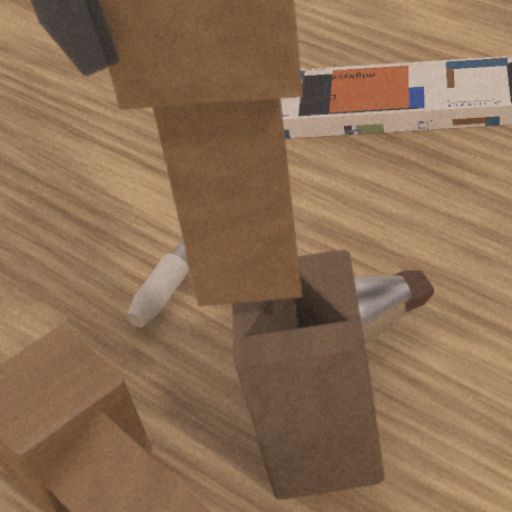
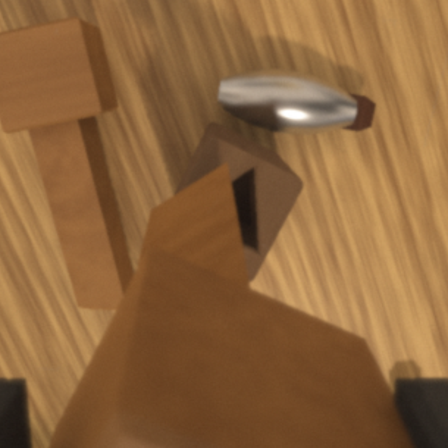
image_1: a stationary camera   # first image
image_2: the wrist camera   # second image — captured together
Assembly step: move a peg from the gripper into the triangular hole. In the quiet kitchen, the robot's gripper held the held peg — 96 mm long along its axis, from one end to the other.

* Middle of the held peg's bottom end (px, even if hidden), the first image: (250, 282)
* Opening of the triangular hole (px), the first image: (294, 305)
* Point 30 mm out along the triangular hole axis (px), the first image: (272, 209)
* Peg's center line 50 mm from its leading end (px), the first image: (223, 117)
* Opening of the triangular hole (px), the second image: (231, 211)
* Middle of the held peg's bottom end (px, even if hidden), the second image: (203, 205)
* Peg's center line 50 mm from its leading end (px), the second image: (205, 313)
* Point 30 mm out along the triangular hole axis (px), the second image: (237, 245)
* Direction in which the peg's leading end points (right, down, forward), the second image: [-0.04, -0.33, 0.94]
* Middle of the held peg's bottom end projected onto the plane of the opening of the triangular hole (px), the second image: (203, 197)
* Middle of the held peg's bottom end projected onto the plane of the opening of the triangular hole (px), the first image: (257, 310)

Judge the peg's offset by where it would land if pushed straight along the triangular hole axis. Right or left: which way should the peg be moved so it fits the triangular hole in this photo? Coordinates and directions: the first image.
right

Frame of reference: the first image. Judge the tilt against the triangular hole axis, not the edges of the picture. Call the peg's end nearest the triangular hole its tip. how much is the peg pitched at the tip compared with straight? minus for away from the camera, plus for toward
-7°

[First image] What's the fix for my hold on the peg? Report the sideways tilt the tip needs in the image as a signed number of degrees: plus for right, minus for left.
3°

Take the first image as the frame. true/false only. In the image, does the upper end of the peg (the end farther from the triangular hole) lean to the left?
false

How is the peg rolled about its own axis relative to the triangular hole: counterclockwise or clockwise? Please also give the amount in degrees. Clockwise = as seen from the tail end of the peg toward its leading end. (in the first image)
Clockwise, 1°

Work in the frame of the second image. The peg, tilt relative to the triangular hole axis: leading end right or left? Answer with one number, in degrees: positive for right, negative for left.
-1

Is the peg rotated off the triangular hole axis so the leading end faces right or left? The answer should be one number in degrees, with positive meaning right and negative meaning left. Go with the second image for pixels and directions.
-1
